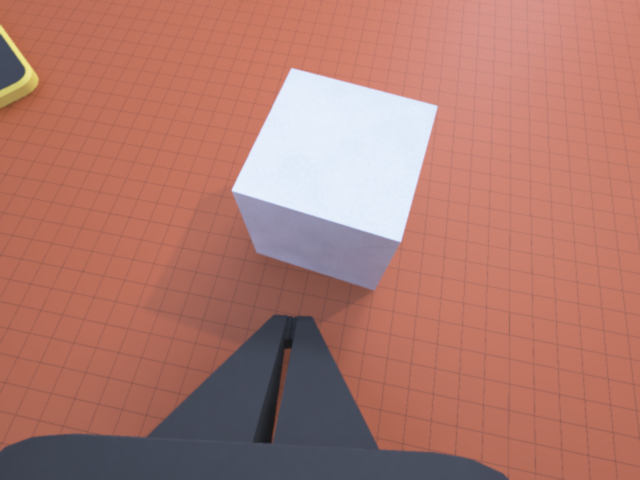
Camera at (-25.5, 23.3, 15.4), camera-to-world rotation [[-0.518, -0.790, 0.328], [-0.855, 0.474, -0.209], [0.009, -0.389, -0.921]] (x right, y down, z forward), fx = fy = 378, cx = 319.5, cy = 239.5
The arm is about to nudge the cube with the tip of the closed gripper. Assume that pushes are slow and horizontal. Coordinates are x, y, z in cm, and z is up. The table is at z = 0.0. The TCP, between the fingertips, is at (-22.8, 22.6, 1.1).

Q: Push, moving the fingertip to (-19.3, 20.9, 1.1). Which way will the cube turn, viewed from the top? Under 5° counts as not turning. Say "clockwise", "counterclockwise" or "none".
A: clockwise

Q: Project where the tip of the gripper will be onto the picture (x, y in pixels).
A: (288, 226)

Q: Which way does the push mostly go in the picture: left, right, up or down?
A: up

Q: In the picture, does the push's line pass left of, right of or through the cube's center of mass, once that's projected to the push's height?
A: Left of it

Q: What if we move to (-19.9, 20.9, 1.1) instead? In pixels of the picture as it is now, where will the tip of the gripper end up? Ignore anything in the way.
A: (294, 238)
